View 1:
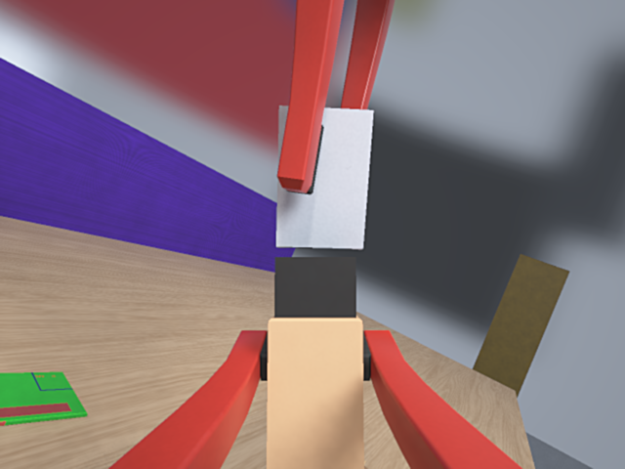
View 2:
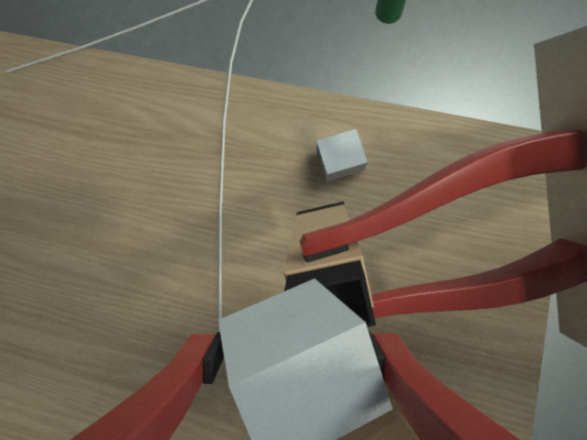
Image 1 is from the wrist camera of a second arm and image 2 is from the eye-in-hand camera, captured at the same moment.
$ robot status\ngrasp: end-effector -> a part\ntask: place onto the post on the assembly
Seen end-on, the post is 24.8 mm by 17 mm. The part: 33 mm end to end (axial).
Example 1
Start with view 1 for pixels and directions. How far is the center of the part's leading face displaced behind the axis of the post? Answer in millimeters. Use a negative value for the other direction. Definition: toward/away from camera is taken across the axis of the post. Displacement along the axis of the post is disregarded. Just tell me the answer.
15.0
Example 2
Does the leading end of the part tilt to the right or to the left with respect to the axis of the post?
left
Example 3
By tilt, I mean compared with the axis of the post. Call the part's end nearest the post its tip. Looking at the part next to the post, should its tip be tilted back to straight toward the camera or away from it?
Its tip should be tilted back toward the camera.
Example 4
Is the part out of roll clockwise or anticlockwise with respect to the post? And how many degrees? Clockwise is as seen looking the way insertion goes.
4° anticlockwise
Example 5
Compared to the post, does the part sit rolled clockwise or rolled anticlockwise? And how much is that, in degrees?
4° anticlockwise
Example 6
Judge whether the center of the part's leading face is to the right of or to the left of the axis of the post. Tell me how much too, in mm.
0.2 mm right
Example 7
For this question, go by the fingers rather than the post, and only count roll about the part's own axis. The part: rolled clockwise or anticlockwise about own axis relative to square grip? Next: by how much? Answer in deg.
19° anticlockwise
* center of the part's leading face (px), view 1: [316, 234]
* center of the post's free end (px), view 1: [315, 259]
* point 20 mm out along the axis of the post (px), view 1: [315, 178]
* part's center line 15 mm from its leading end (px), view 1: [318, 181]
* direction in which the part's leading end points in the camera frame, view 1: [-0.04, 0.97, 0.24]
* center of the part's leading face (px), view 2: [279, 331]
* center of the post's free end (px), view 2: [330, 308]
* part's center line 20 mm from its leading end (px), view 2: [298, 366]
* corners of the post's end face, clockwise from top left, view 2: [283, 291], [365, 274], [376, 325], [297, 340]
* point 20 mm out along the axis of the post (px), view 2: [333, 347]
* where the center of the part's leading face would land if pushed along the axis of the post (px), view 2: [282, 317]
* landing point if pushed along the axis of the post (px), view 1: [316, 261]
